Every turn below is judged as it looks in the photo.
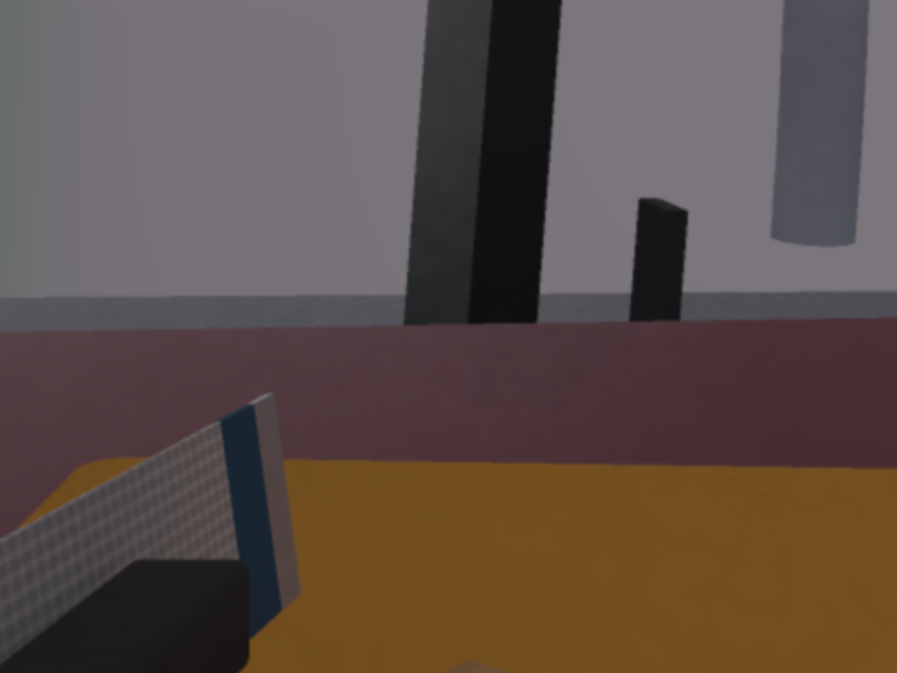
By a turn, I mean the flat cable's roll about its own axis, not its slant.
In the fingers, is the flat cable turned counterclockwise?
Yes
